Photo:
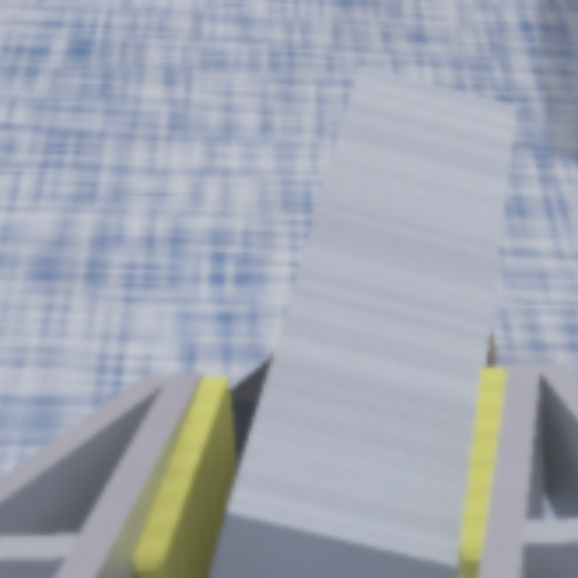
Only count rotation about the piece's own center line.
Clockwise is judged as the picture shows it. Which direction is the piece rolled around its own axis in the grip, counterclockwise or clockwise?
clockwise
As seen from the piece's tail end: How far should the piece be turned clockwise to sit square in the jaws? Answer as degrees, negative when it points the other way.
-17.7
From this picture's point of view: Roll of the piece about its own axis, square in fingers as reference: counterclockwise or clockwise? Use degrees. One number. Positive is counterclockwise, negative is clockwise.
-17.7
